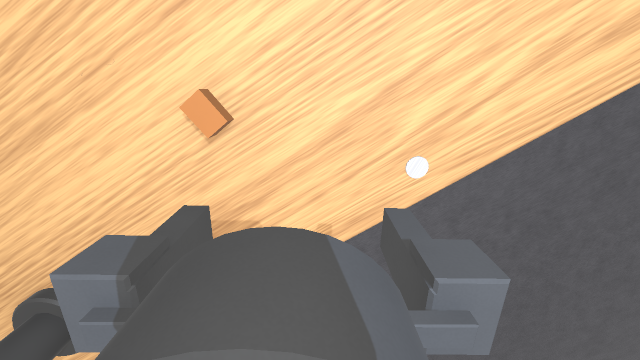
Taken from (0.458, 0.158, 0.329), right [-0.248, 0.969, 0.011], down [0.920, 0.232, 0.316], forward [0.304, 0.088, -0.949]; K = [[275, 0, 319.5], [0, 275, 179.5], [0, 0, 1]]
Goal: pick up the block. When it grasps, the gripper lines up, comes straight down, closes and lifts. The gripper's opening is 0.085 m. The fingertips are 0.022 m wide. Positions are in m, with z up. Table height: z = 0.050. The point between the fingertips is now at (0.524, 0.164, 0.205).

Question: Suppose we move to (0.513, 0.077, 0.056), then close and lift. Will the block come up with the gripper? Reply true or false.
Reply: true
